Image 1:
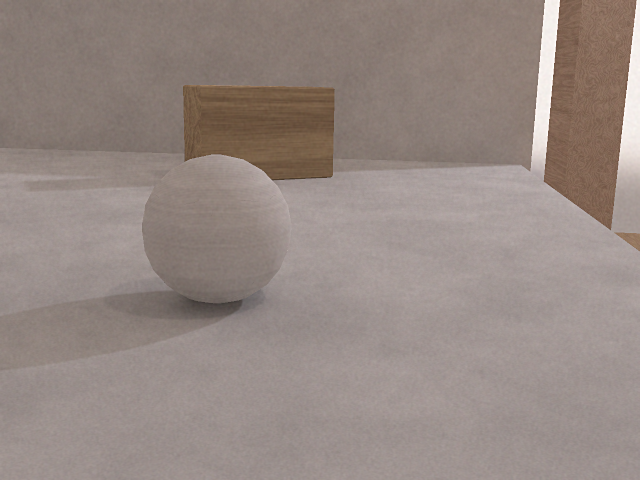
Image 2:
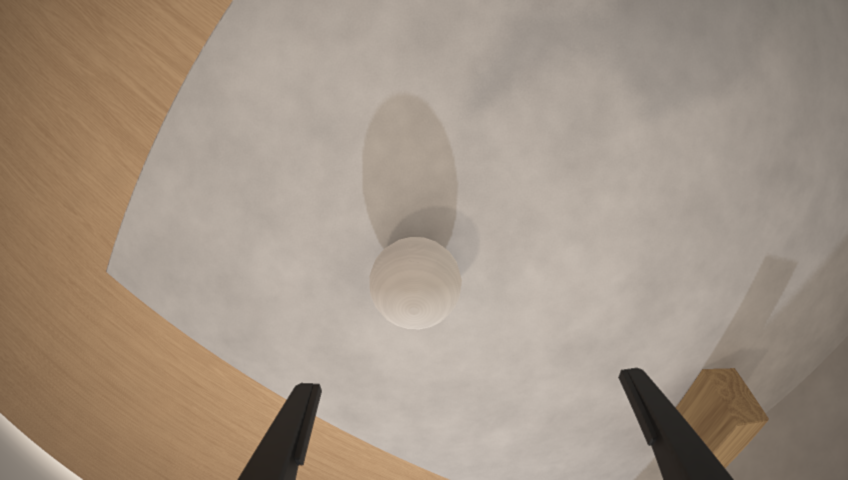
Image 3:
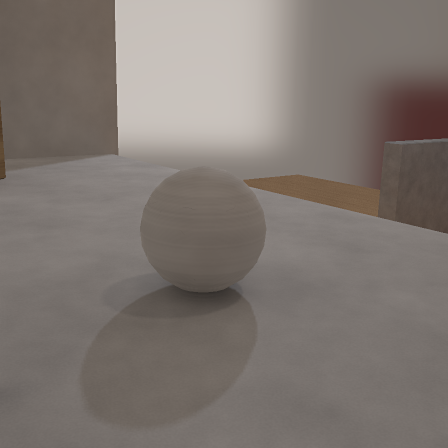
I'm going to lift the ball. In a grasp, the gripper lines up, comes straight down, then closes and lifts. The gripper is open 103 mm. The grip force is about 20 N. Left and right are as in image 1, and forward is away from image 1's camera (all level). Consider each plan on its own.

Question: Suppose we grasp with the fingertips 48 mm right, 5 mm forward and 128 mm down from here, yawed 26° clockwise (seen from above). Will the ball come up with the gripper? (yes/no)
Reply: yes

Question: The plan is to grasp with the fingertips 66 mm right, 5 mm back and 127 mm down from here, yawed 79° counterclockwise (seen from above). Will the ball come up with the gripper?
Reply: No.

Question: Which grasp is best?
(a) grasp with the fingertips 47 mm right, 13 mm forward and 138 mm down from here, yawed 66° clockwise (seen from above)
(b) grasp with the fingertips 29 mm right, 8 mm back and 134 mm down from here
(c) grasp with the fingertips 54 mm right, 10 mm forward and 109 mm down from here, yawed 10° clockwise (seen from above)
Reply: (a)

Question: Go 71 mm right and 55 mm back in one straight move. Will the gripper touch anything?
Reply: No

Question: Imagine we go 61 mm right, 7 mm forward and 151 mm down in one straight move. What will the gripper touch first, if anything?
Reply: Nothing
